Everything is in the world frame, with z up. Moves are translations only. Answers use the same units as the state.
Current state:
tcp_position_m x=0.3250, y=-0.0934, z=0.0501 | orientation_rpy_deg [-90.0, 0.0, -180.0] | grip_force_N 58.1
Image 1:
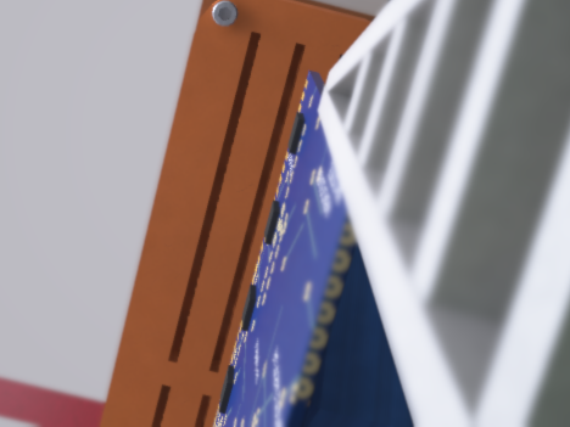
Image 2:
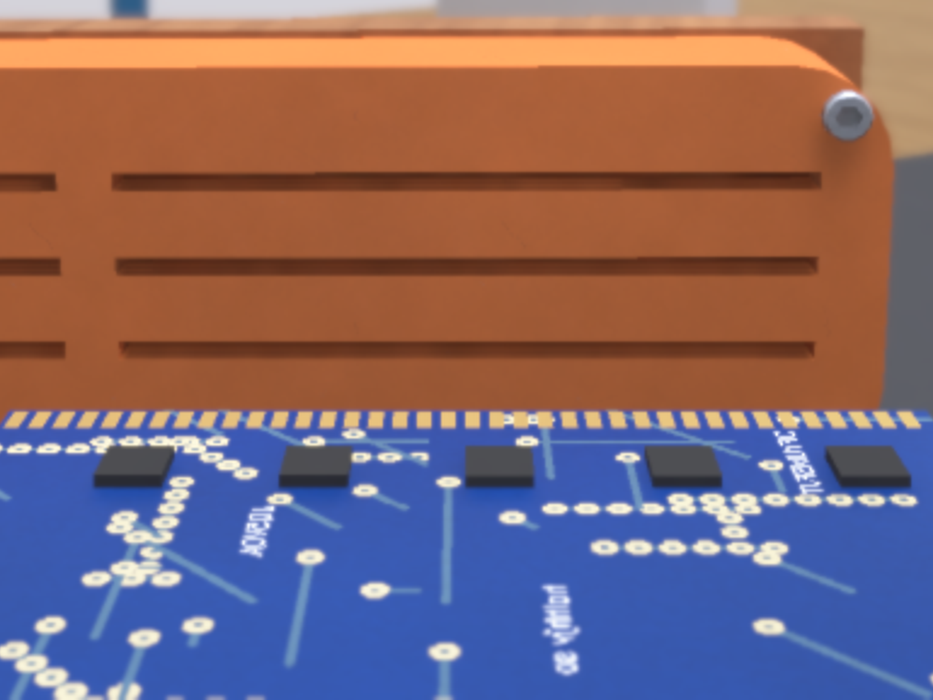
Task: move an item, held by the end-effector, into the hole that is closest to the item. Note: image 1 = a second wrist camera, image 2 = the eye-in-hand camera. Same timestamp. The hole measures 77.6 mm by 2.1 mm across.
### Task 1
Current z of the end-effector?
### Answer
0.0501 m
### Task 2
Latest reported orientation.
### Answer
[-90.0, 0.0, -180.0]
